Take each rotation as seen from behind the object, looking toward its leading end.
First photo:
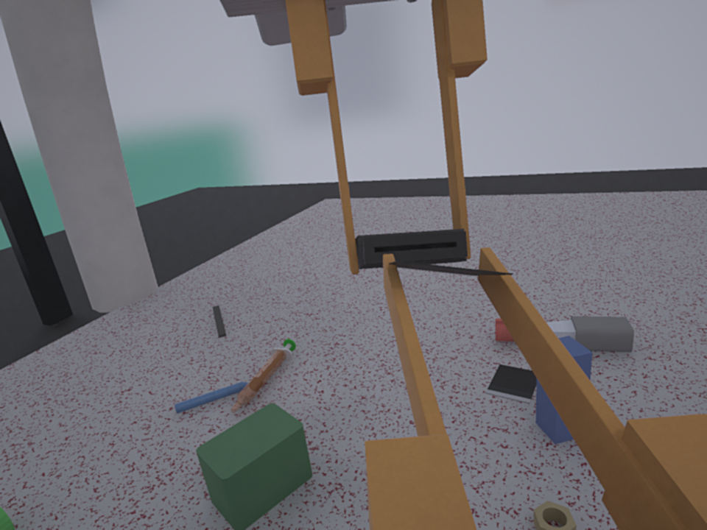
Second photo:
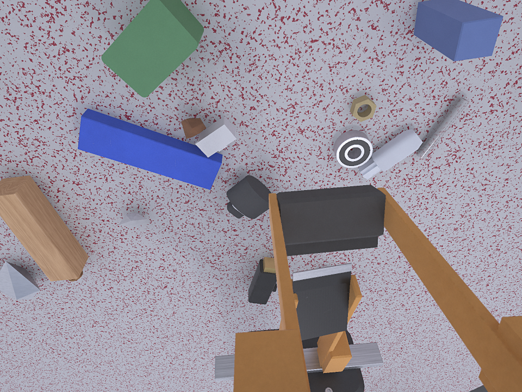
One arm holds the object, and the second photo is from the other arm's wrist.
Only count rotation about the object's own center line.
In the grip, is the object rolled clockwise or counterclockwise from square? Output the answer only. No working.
Clockwise
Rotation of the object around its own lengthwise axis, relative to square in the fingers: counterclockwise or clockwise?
Clockwise
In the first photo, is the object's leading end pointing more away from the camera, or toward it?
Away
